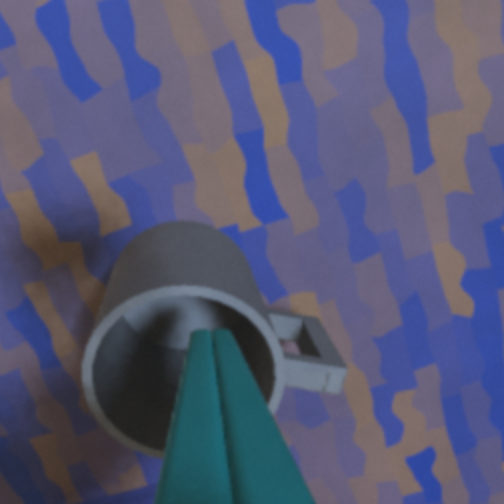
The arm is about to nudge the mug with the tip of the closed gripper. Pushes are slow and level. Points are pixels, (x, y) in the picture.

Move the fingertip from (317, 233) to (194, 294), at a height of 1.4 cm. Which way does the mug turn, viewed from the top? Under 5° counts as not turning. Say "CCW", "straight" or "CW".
CCW
